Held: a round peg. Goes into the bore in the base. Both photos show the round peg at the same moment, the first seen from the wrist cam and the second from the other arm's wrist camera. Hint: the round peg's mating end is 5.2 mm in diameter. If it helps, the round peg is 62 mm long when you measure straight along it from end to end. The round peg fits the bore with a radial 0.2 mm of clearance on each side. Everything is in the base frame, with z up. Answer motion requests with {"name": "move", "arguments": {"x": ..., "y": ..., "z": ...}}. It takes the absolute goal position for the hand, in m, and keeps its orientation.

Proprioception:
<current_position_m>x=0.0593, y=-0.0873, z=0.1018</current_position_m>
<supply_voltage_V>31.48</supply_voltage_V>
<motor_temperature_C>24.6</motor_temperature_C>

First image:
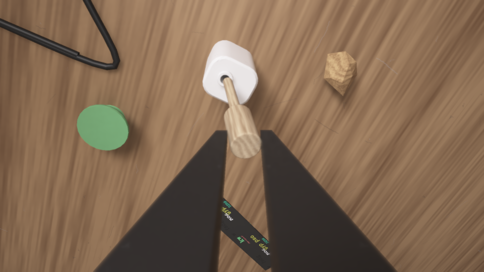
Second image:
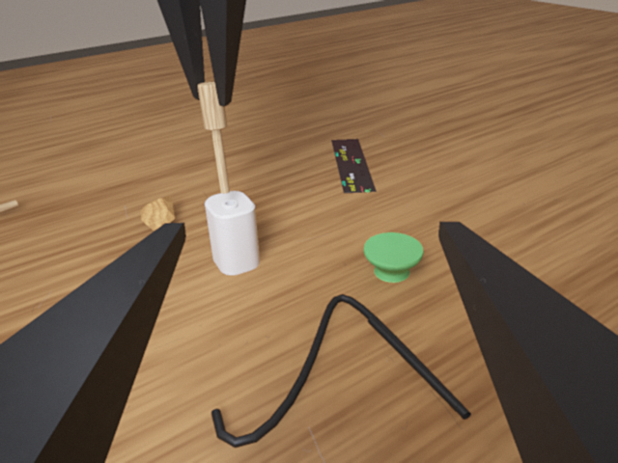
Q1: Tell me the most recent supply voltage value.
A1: 31.48 V
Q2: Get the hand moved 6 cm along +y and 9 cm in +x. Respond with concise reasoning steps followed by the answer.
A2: Now at x=0.0593, y=-0.0873, z=0.1018
Move by x=0.0900, y=0.0600, z=0.0000
x: 0.0593 + 0.0900 = 0.1493
y: -0.0873 + 0.0600 = -0.0273
z: 0.1018 + 0.0000 = 0.1018
=> {"name": "move", "arguments": {"x": 0.1493, "y": -0.0273, "z": 0.1018}}
